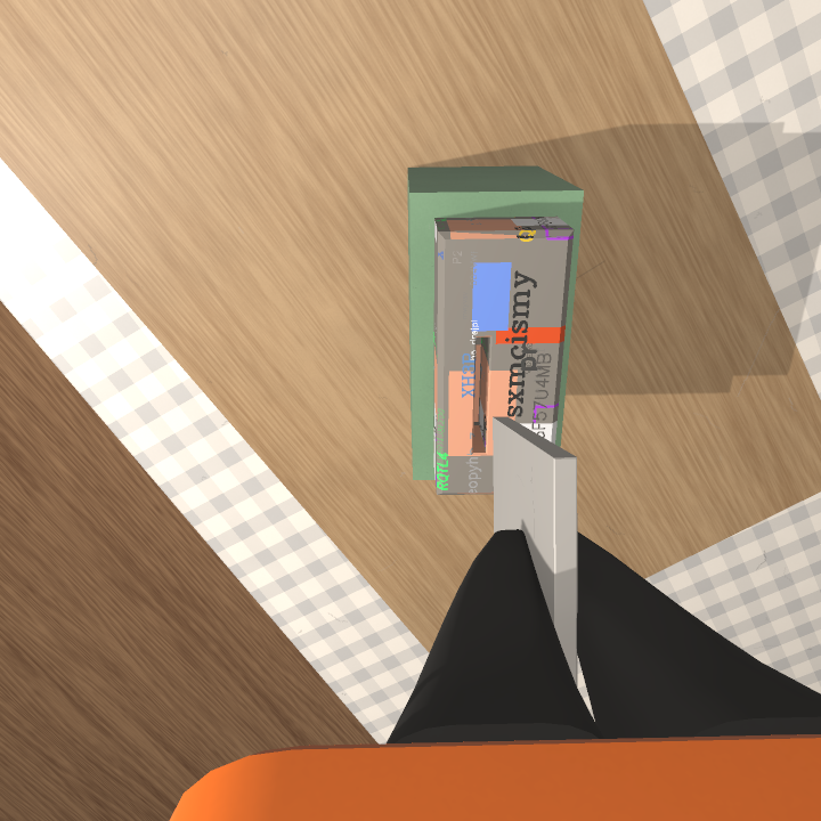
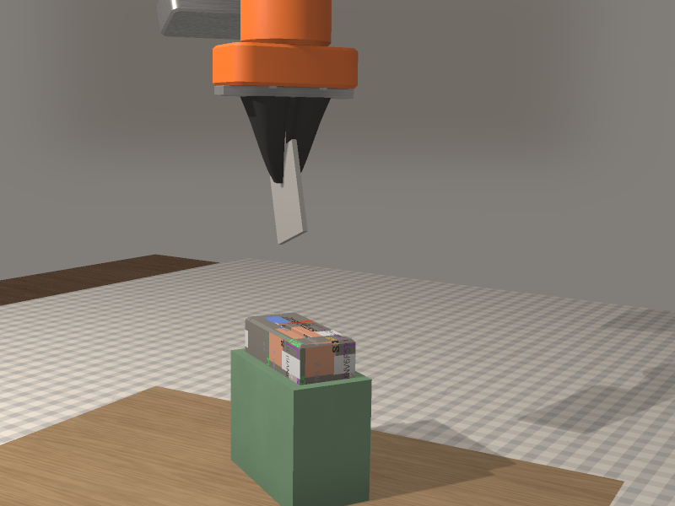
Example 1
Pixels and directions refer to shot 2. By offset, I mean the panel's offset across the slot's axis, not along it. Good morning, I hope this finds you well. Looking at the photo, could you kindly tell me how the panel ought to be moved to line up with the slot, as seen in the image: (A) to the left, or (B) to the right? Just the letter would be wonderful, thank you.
B

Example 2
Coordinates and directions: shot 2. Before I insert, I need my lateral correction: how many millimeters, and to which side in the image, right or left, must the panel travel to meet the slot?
2.1 mm, right

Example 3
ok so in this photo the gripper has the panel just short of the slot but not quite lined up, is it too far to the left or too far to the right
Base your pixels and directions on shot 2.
too far to the left

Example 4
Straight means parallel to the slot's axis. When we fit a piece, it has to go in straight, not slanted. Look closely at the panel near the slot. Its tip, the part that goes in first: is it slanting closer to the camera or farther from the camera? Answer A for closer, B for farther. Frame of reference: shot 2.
A

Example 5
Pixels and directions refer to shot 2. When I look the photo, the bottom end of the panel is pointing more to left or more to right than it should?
right

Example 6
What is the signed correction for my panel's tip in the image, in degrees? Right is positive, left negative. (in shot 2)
-7°
